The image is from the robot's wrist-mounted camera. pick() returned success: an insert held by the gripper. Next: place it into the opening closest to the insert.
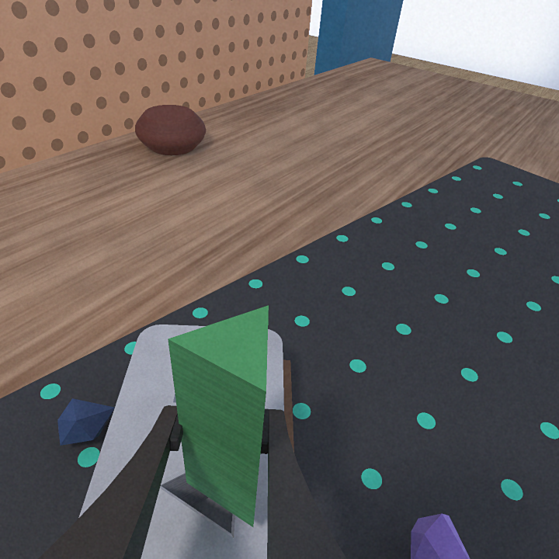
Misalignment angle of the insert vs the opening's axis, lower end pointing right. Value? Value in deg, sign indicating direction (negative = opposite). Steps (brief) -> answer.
Lower end at [232, 484]
50 mm back along its center line: [233, 392]
If it were straight, that would be at [231, 395]
The difference has a component of 2.5 px right
At about 3.97 px/mm, that's 2.5 / 3.97 = 0.6 mm
Its tail end leans asin(0.6 / 50) = 1° that way, so its lower end points left
Answer: -1

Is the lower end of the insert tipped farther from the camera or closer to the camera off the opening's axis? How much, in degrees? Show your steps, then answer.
If it were straight, the insert would be seen about 24° from end-on
It's seen about 25° from end-on
Its tail end leans 25 - 24 = 1° farther from the camera, so its lower end points closer to the camera
Answer: Closer, 1°

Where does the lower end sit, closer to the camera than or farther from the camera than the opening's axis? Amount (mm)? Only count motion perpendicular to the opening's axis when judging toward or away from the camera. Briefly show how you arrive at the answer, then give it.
Lower end at [232, 484], opening at [209, 485]
Gap along the axis ≈ 8.4 mm
Pushed straight in, it lands at [232, 495]
Its miss has a component of 12.9 px closer to the camera
Scale that way ≈ 2.96 px/mm
Offset = 12.9 / 2.96 = 4.4 mm
Answer: Closer, 4.4 mm

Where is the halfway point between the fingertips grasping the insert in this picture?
[224, 412]

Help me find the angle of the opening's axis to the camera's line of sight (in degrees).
24°

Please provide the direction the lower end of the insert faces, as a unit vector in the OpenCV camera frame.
[-0.08, 0.77, 0.63]
